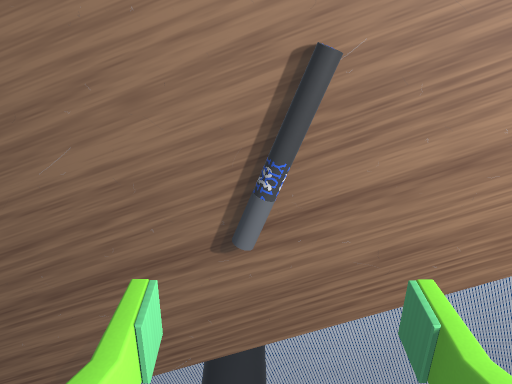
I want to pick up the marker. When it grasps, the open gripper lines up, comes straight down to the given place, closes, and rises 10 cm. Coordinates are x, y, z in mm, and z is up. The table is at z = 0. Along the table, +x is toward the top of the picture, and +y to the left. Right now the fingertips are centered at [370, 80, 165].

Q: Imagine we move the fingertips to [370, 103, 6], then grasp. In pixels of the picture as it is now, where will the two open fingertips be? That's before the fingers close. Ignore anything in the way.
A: [171, 137] and [286, 138]

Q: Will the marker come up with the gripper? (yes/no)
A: no

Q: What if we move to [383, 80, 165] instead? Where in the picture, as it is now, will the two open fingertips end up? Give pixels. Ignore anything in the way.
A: [156, 272] and [408, 273]

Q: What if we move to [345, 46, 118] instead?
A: [269, 279] and [440, 280]
